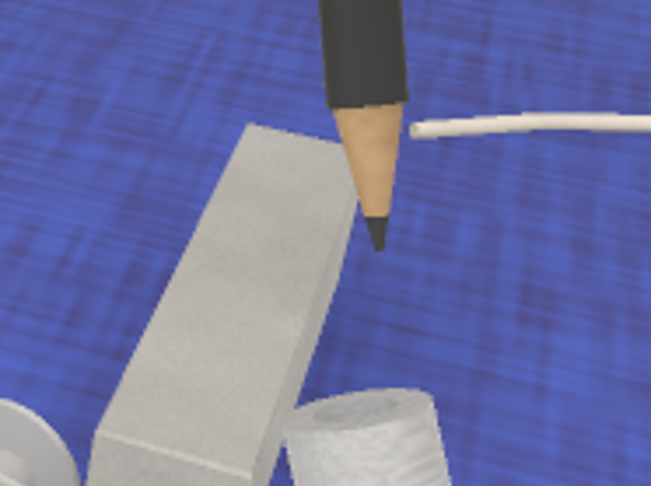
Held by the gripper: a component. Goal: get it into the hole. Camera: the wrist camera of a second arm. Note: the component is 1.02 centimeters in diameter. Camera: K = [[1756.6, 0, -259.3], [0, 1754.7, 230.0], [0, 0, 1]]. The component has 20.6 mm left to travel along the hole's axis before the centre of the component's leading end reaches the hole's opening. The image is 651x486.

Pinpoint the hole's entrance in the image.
[355, 410]
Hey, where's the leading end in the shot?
[379, 252]
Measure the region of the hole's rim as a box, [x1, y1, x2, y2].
[312, 397, 399, 422]
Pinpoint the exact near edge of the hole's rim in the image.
[357, 420]
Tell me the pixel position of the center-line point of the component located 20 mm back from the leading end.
[367, 99]
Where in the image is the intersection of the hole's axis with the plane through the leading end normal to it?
[322, 260]
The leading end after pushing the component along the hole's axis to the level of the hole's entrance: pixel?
[412, 403]
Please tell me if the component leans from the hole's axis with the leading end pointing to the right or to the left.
left
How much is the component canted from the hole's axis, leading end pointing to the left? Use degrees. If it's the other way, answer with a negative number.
7.2
